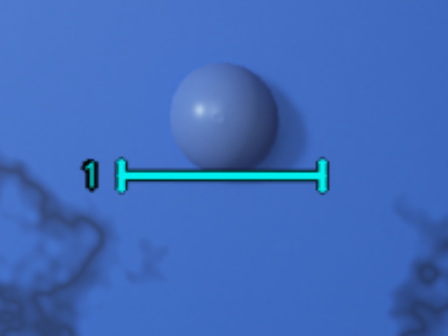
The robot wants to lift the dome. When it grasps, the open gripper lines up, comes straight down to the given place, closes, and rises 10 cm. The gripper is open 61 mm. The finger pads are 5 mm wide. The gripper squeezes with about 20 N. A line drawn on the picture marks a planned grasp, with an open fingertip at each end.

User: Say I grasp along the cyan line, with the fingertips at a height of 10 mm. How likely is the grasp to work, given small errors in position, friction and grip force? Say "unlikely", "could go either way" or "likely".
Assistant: unlikely
